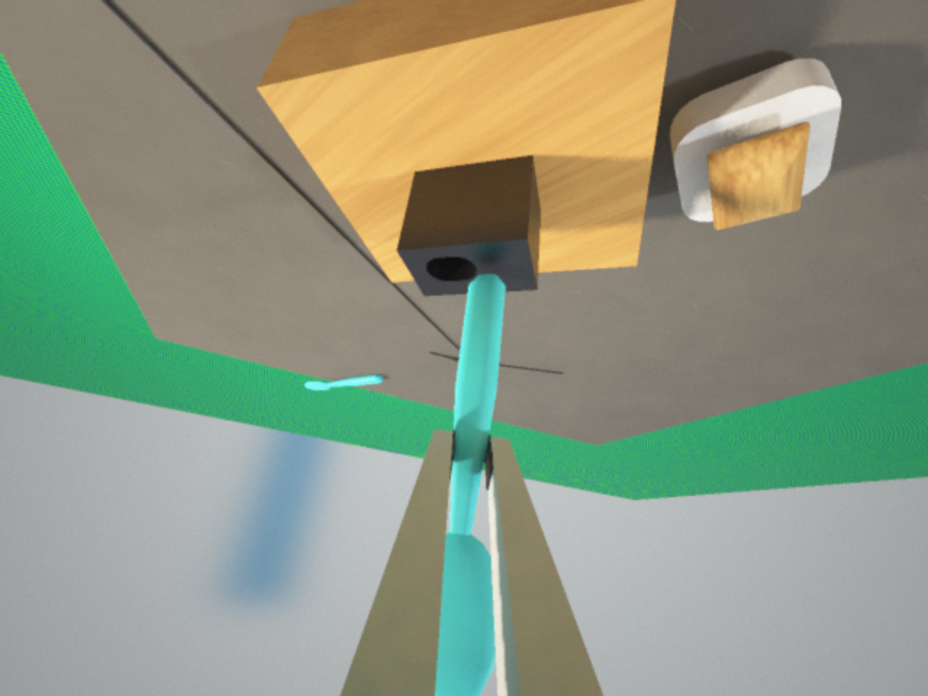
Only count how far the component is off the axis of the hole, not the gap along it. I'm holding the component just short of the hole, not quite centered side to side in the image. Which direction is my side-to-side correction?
Leftward.
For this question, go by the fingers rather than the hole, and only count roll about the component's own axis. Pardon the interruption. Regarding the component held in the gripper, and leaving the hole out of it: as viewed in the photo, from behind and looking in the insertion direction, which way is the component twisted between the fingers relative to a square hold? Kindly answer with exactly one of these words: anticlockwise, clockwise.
anticlockwise
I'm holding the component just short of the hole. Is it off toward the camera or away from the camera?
It's off toward the camera.
